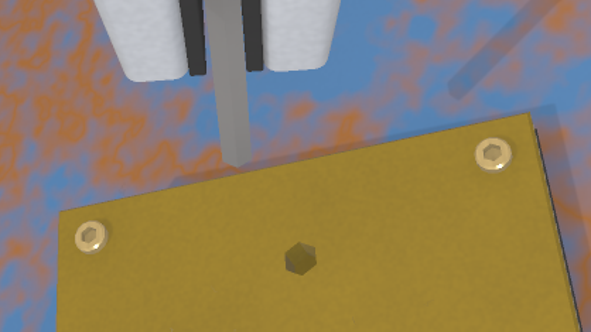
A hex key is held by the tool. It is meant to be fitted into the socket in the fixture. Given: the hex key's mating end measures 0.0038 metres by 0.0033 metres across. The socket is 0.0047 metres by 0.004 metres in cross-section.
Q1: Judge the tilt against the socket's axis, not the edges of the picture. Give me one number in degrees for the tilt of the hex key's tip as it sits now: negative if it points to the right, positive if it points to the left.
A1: +16°

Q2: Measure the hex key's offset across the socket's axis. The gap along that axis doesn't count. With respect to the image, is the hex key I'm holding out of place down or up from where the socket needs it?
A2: up

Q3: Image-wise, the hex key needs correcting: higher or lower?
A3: Lower

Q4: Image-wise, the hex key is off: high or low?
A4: High
